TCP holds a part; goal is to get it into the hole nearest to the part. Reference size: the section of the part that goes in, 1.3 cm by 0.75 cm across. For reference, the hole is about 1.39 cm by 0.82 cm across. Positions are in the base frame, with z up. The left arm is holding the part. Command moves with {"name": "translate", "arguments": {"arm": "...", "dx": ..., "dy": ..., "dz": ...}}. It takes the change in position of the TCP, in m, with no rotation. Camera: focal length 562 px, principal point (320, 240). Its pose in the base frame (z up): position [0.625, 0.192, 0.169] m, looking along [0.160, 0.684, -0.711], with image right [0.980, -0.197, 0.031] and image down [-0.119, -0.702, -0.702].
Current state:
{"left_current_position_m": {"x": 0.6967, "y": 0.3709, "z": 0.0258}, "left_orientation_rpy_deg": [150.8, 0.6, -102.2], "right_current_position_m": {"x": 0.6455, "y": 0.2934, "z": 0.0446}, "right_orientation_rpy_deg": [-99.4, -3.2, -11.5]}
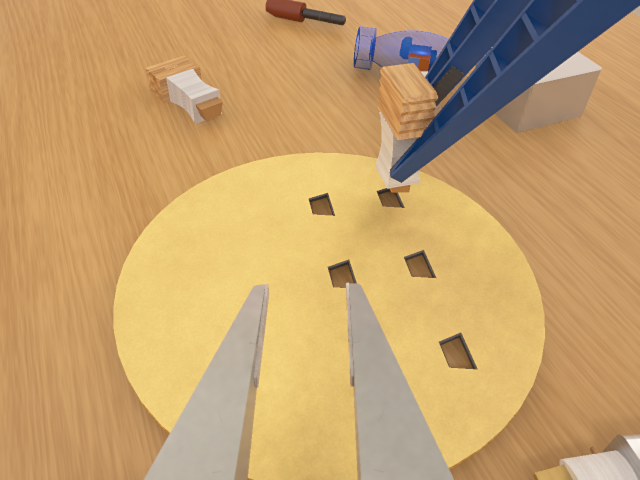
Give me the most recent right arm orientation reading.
[-99.4, -3.2, -11.5]
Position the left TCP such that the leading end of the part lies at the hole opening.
{"name": "translate", "arguments": {"arm": "left", "dx": -0.0020, "dy": 0.0000, "dz": -0.0070}}
